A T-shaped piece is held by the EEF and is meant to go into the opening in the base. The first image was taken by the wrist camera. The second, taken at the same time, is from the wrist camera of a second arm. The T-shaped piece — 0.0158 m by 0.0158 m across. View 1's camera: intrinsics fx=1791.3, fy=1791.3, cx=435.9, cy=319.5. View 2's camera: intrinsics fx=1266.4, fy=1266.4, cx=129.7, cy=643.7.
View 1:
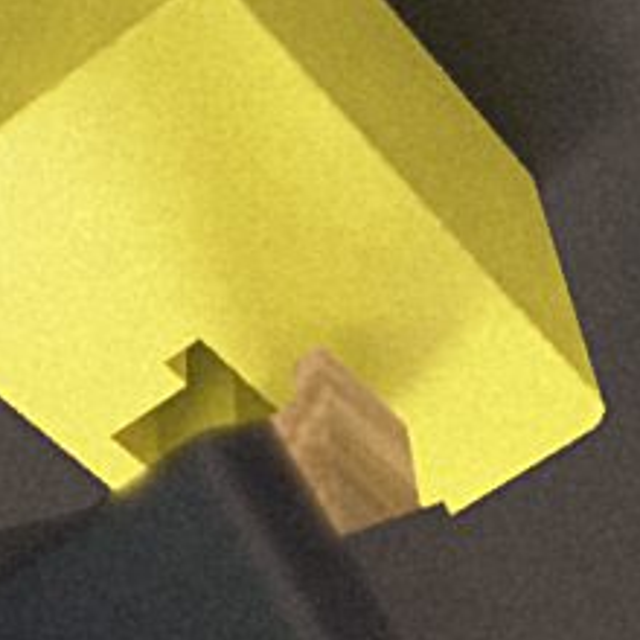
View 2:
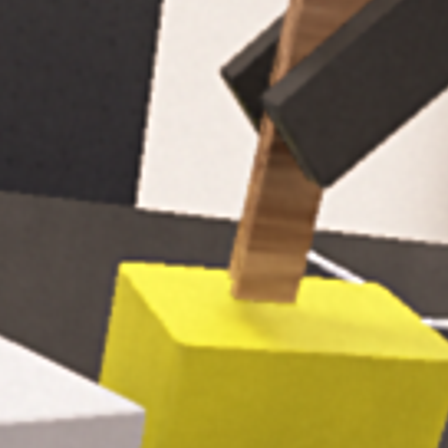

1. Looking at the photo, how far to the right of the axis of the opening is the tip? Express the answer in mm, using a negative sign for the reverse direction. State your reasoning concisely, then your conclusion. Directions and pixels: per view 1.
Tip at (310, 422), opening at (190, 420)
Gap along the axis ≈ 4.4 mm
Pushed straight in, it lands at (308, 398)
Its miss has a component of 118.7 px right
Scale that way ≈ 8.69 px/mm
Offset = 118.7 / 8.69 = 13.7 mm
Answer: +13.7

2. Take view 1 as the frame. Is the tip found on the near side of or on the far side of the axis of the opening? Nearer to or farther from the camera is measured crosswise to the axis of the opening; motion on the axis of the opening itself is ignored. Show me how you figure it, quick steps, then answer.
View 1: tip at (310, 422), opening at (190, 420)
View 2: tip at (253, 289), opening at (255, 290)
Let g be the gap along the axis, d the offset away from view 1's camera, and s the offset to the right in view 1
s ≈ 13.7 mm
In view 1 it looks 0.6 mm out along the axis: 0.64 g + 0.77 d - 0.04 s = 0.6
In view 2 it looks 0.2 mm out along the axis: 0.96 g + 0.06 d - 0.29 s = 0.2
Solving: g = 4.5 mm, d = -2.2 mm
Answer: Near side

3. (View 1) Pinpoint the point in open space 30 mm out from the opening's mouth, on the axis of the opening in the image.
(194, 608)

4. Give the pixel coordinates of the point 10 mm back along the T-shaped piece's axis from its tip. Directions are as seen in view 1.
(316, 480)

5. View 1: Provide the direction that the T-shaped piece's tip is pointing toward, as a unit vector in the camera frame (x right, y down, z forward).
[-0.12, -0.59, 0.79]

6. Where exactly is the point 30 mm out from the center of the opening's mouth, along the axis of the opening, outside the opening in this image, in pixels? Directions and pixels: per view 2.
(283, 168)

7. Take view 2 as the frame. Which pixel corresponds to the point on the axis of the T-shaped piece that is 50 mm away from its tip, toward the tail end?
(305, 67)

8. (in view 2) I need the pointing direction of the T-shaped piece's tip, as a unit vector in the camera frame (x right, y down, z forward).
[-0.17, 0.82, 0.55]

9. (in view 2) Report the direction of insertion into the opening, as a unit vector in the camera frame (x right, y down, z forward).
[-0.17, 0.82, 0.55]

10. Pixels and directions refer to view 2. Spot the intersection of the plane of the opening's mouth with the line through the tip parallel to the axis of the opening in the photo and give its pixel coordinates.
(249, 307)

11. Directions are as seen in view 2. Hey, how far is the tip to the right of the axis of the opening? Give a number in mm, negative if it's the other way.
-0.5
